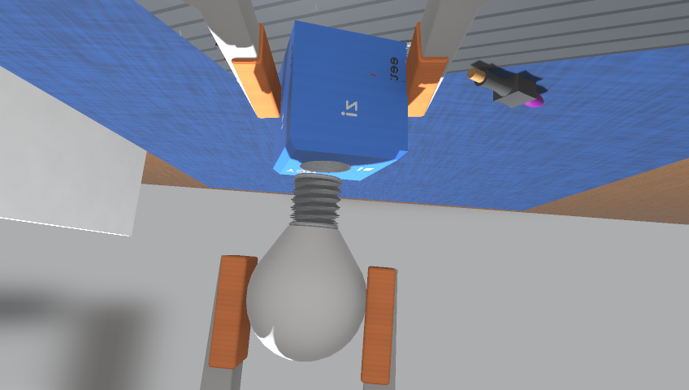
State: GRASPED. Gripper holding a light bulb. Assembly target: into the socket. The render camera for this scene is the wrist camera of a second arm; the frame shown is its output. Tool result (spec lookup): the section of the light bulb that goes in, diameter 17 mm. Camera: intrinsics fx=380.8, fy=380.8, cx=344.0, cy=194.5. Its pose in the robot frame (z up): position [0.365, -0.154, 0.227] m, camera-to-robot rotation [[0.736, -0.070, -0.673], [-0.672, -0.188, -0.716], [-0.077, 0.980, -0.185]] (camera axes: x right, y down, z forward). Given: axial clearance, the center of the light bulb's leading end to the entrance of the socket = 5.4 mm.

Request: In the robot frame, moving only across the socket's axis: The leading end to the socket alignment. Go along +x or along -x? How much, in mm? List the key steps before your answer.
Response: Move right ≈ 2.5 mm, along [0.69, -0.72, -0.06]
Move farther from the camera ≈ 6.6 mm, along [-0.72, -0.69, -0.02]
x: 2.5 × 0.69 + 6.6 × -0.72 = -3.0 mm
So: -x, 3.0 mm
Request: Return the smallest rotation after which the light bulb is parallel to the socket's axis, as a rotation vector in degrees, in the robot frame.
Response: [1, 3, 0]
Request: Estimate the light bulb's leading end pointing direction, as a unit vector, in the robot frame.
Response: [0.03, 0.03, -1.00]
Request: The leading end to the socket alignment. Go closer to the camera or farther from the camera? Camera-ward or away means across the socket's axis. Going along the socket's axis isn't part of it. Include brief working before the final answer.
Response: Leading end at (318, 177), socket at (325, 167)
Gap along the axis ≈ 5.4 mm
Pushed straight in, it lands at (318, 162)
Its miss has a component of 4.5 px closer to the camera
Scale that way ≈ 0.69 px/mm
Offset = 4.5 / 0.69 = 6.5 mm
So: farther
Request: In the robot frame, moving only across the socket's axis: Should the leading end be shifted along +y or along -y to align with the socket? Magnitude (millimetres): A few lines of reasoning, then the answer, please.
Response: Move right ≈ 2.5 mm, along [0.69, -0.72, -0.06]
Move farther from the camera ≈ 6.6 mm, along [-0.72, -0.69, -0.02]
y: 2.5 × -0.72 + 6.6 × -0.69 = -6.4 mm
So: -y, 6.4 mm
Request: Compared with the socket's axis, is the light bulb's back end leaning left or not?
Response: yes
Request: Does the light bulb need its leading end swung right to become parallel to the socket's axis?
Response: no
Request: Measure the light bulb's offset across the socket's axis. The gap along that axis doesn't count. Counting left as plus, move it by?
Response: -2.5 mm
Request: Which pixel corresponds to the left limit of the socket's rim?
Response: (299, 166)
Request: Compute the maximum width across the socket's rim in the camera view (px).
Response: 52 px
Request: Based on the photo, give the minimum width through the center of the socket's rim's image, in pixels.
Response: 12 px
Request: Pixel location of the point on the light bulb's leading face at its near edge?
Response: (317, 173)
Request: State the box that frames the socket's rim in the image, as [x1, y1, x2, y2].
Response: [299, 160, 351, 172]
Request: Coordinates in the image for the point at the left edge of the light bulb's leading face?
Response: (295, 175)
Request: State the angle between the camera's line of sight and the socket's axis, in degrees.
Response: 77°
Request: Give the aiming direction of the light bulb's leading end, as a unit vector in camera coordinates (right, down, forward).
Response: [0.08, -0.99, 0.14]
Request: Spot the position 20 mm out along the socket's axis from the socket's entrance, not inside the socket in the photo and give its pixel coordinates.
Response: (324, 223)
